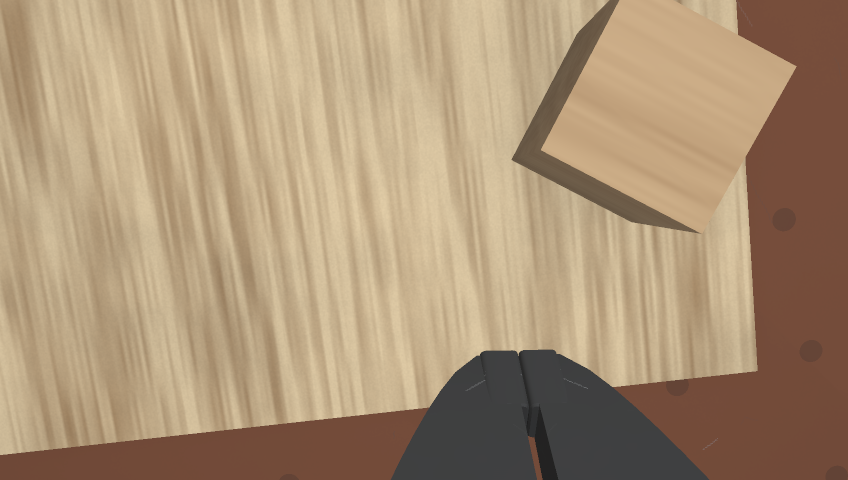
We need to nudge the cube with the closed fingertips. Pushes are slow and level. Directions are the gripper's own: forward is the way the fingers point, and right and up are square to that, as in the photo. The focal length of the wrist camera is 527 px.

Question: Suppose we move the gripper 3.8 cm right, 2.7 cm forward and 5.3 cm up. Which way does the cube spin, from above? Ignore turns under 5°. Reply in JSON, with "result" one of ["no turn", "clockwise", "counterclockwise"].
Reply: {"result": "counterclockwise"}

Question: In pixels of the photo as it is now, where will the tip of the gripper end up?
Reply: (665, 134)

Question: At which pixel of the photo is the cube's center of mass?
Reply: (631, 120)

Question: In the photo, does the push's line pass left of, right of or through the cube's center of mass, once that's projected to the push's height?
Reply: Right of it

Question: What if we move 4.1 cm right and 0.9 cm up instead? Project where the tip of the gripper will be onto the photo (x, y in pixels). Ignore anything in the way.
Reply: (680, 336)

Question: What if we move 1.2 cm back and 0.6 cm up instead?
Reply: (525, 387)

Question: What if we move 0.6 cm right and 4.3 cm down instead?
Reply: (525, 463)

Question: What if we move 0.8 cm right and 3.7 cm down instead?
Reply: (532, 451)
